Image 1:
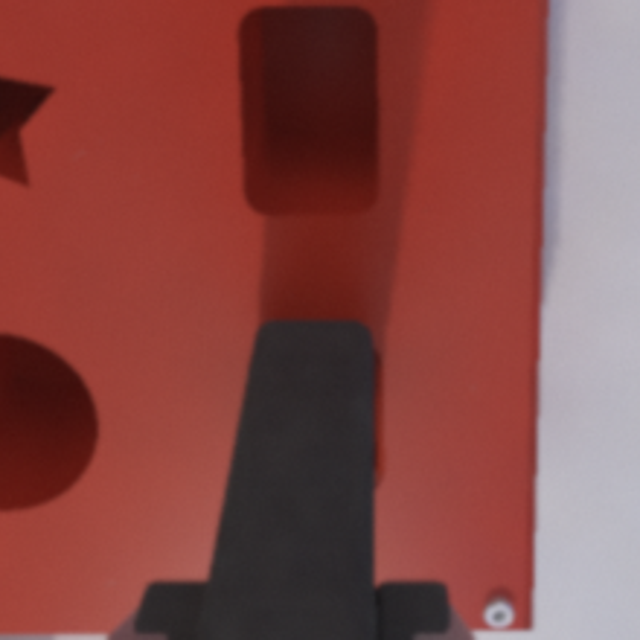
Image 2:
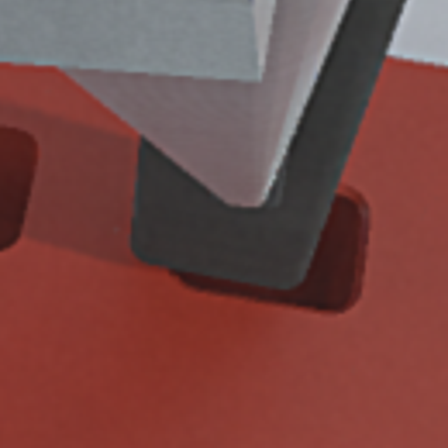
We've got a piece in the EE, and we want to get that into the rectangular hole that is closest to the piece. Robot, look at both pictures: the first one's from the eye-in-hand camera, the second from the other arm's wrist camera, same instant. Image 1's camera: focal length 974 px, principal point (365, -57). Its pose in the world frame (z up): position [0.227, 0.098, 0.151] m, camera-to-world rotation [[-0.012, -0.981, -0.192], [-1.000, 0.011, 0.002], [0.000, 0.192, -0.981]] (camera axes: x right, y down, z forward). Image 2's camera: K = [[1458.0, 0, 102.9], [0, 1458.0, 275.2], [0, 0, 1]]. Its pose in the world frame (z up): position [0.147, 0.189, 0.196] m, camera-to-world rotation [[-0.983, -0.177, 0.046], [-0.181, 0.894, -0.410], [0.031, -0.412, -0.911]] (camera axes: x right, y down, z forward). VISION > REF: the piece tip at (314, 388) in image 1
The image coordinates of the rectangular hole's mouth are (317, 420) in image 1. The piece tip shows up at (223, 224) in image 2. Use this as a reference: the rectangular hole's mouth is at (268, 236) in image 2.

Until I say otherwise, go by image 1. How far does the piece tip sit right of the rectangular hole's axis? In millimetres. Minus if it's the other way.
-0.7
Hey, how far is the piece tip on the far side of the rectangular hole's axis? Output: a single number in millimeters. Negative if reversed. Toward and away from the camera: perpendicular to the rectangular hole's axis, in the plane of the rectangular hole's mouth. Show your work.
Image 1: tip at (314, 388), rectangular hole at (317, 420)
Image 2: tip at (223, 224), rectangular hole at (268, 236)
Let g be the gap along the axis, d the offset away from image 1's camera, and s the offset to the right in image 1
s ≈ -0.7 mm
In image 1 it looks -3.9 mm out along the axis: 0.61 g + 0.8 d = -3.9
In image 2 it looks -5.9 mm across the axis (right is positive): 1.0 d - 0.04 s = -5.9
Solving: g = 1.4 mm, d = -5.9 mm
Answer: -5.9
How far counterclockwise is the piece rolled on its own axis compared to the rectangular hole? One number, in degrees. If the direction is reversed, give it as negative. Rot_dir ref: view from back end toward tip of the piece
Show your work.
Across its tip, its midline runs from (265, 388) to (364, 388)
Matched to the rectangular hole, that would run from (265, 388) to (364, 387)
So it's rolled about 1° clockwise
Answer: -1
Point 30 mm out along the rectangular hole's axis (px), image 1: (303, 607)
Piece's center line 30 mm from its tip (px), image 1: (299, 568)
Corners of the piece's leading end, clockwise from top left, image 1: (263, 322), (364, 322), (364, 452), (266, 451)
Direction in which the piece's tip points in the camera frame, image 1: [0.00, -0.19, 0.98]
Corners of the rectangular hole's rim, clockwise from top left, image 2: (189, 163), (366, 194), (351, 312), (168, 279)
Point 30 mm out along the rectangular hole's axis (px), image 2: (306, 113)
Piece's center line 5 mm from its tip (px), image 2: (227, 205)
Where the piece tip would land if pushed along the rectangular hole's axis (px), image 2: (221, 228)
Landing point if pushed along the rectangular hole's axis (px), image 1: (315, 381)
